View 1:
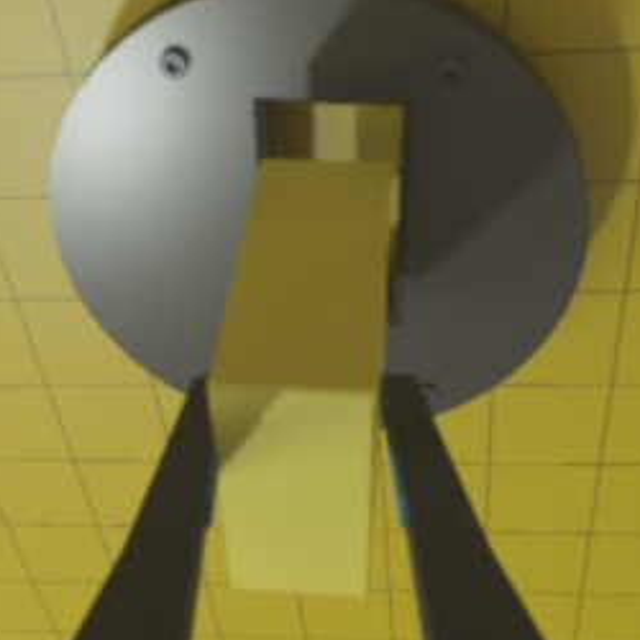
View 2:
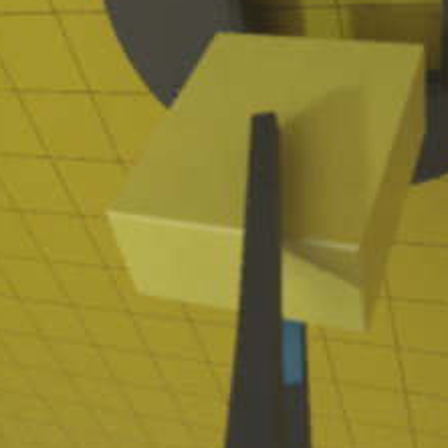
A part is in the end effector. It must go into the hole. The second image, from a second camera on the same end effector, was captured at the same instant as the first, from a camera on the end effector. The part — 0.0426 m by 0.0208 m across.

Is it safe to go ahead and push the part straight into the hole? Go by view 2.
No. Move the part 0.9 mm to the left. Then push it straight in.
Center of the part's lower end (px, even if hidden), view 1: (327, 266)
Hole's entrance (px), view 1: (333, 221)
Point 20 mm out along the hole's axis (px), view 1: (324, 287)
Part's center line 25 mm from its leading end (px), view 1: (314, 363)
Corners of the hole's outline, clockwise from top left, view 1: (264, 108), (402, 112), (392, 318), (276, 313)
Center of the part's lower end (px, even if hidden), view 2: (322, 80)
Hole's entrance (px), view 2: (336, 38)
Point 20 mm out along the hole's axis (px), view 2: (311, 93)
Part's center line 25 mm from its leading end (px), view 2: (287, 159)
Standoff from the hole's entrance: 15.3 mm
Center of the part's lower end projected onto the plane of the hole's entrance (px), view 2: (340, 38)
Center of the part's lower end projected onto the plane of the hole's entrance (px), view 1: (334, 216)

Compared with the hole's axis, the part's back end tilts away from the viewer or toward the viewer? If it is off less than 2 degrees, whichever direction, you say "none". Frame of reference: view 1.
none
